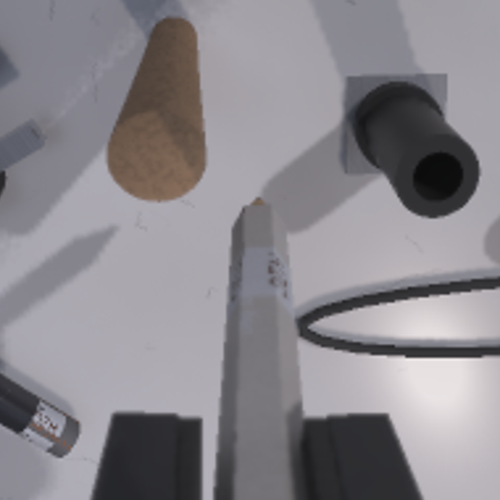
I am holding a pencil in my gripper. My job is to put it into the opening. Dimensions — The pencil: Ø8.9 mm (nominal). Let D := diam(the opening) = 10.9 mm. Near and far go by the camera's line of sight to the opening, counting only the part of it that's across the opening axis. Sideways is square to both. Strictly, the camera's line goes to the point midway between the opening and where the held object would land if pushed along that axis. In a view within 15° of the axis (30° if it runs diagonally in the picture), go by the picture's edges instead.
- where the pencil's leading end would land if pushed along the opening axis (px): (254, 175)
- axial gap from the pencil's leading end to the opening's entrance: 11.9 mm
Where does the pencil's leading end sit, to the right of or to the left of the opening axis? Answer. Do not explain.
left
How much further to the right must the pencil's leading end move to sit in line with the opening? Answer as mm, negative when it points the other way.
33.0
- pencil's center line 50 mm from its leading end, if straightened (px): (282, 370)
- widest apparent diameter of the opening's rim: 53 px
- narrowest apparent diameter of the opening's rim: 47 px
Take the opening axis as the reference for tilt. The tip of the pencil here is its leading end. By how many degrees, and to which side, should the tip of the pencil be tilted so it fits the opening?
2° to the left
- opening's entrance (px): (438, 177)
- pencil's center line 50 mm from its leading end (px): (260, 361)
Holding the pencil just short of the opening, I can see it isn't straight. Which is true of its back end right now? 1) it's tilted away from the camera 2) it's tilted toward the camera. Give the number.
2
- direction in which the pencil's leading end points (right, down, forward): [0.06, -0.43, 0.90]
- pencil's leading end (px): (258, 199)
